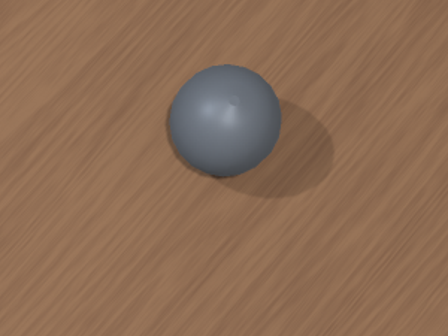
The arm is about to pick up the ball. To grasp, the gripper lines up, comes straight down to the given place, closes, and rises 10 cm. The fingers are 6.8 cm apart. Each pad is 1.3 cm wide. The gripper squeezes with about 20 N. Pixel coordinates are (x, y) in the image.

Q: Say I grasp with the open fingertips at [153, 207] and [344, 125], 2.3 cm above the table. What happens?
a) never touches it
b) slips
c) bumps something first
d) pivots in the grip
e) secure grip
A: b
